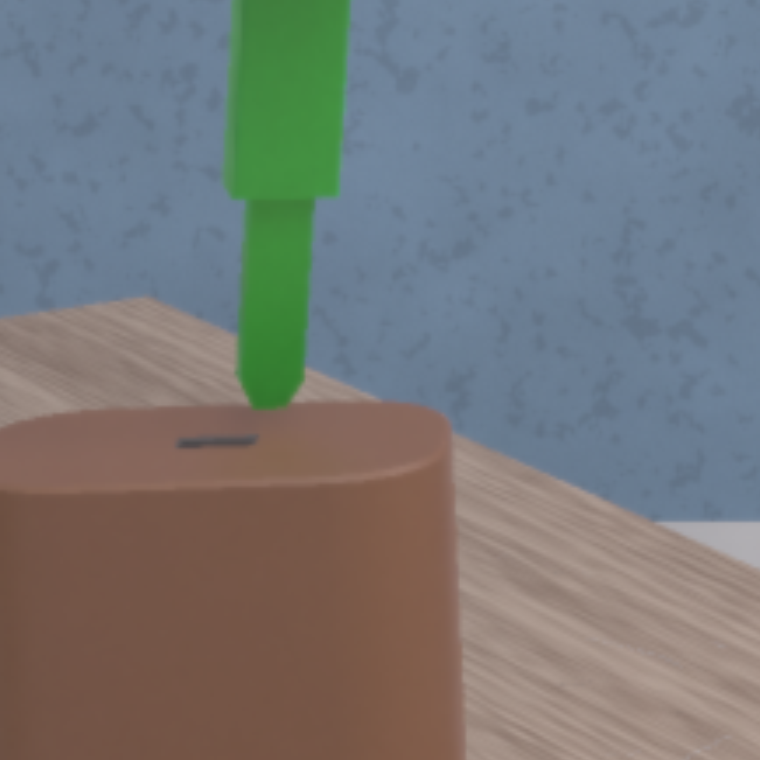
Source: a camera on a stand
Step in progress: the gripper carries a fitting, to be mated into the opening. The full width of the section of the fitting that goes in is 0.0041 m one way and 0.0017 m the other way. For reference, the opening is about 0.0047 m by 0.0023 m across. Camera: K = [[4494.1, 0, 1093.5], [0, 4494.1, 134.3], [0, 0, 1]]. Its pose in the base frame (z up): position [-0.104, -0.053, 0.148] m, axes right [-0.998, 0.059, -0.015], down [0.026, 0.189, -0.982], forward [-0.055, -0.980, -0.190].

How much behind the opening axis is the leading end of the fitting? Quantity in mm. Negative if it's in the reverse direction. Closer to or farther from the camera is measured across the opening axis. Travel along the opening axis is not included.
3.4
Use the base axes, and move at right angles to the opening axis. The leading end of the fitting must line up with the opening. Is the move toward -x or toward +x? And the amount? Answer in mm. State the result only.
2.9 mm +x
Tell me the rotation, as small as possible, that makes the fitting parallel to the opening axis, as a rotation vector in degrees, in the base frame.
[7, 7, 0]
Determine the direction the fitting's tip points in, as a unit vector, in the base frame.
[0.12, -0.12, -0.99]
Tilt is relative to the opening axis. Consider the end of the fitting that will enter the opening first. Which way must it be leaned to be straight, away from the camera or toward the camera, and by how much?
Toward the camera, 8°
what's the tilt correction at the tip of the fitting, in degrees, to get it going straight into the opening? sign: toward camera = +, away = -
+8°
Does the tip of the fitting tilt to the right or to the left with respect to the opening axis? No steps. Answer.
left
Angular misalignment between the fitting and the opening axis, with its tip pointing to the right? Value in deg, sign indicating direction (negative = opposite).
-6
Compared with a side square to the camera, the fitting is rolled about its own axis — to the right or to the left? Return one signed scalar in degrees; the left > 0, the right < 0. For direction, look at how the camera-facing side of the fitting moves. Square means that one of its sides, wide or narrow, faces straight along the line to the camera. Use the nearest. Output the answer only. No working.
-14
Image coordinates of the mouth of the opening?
(216, 441)
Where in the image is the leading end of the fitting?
(268, 406)
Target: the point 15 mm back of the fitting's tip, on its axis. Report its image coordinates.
(280, 188)
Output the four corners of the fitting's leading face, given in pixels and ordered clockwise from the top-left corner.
(250, 404), (282, 403), (285, 408), (253, 409)
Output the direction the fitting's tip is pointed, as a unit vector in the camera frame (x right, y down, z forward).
[-0.11, 0.95, 0.30]
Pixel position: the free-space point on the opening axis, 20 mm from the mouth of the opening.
(200, 134)
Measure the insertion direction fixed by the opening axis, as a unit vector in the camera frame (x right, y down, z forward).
[0.02, 0.98, 0.19]
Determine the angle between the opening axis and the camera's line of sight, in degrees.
76
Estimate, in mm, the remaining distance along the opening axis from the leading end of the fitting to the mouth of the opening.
1.2 mm
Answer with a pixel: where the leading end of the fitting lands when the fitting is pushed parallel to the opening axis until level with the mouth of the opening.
(269, 425)
